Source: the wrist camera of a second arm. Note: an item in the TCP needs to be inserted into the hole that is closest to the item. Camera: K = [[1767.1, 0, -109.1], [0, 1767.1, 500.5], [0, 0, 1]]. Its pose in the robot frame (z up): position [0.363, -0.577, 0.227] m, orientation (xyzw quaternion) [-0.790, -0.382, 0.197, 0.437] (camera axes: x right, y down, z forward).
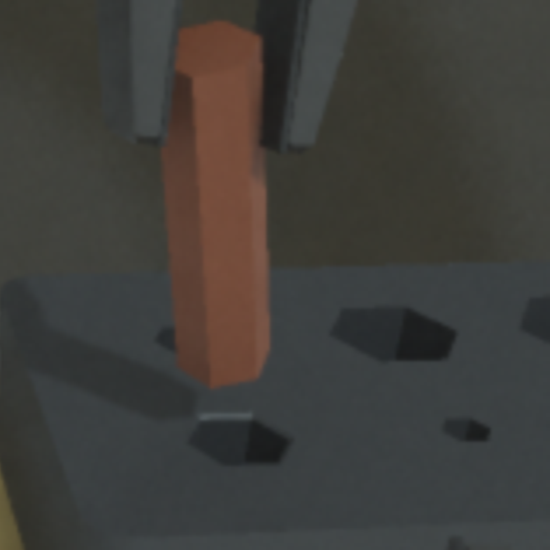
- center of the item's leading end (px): (223, 357)
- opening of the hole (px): (238, 438)
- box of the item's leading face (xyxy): [179, 329, 268, 387]
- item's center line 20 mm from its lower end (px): (216, 224)
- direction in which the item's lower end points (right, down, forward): [0.17, 0.70, 0.69]
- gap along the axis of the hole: 0.0102 m
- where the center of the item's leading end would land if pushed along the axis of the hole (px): (213, 430)
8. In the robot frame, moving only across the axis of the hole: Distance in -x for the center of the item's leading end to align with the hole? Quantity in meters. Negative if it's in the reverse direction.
-0.0032
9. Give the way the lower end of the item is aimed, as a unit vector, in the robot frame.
[-0.03, 0.27, -0.96]
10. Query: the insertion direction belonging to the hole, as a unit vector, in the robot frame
[0.00, 0.00, -1.00]
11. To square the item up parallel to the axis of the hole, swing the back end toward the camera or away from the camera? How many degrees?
14° away
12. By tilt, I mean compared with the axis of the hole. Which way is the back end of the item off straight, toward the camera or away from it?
Toward the camera, by 14°.
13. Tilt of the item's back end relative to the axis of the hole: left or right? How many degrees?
8° left
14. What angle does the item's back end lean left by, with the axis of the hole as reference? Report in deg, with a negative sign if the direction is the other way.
+8
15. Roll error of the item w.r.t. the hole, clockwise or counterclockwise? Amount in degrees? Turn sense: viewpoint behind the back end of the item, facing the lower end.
0°
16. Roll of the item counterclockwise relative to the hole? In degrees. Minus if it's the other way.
0
